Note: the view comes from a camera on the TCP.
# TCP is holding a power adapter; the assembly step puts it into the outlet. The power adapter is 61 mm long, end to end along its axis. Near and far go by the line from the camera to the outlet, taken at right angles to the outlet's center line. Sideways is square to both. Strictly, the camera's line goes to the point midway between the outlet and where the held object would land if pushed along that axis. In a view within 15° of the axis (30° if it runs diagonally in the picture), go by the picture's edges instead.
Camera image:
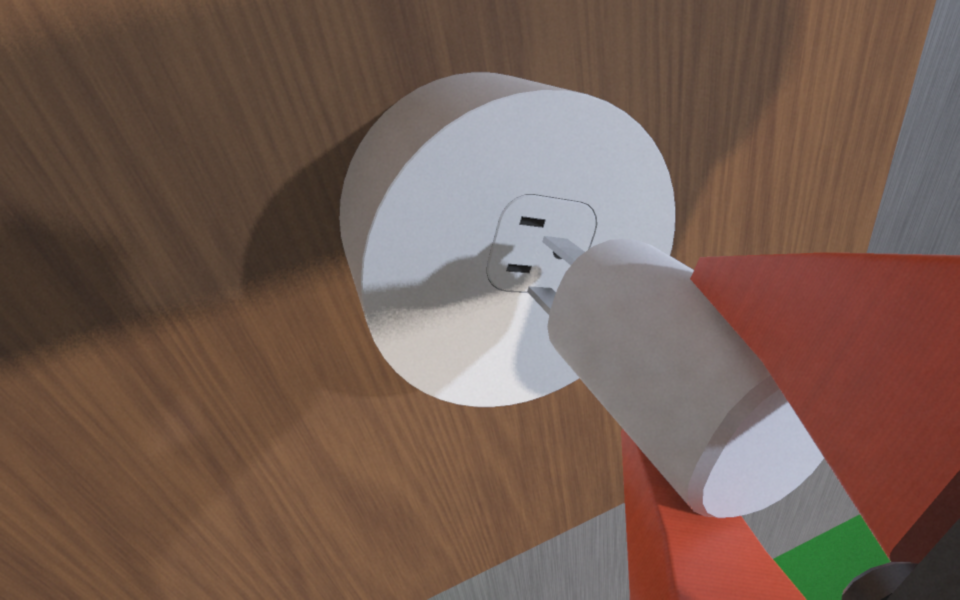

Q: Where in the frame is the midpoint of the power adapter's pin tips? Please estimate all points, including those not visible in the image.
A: (564, 266)

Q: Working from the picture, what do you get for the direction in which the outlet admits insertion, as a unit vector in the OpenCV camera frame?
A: [-0.35, -0.47, 0.81]

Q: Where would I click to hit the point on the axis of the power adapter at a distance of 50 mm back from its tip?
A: (719, 397)

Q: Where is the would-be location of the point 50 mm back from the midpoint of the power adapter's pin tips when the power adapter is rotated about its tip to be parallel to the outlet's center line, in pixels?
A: (719, 398)

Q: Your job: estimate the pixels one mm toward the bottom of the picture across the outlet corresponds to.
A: 3.9

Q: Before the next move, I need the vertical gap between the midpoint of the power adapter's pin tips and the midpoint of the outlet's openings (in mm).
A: 11.6 mm

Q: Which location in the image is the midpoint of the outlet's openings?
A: (542, 247)

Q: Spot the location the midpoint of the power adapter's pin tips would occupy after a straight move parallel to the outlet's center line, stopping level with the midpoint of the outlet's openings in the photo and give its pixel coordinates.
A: (542, 248)
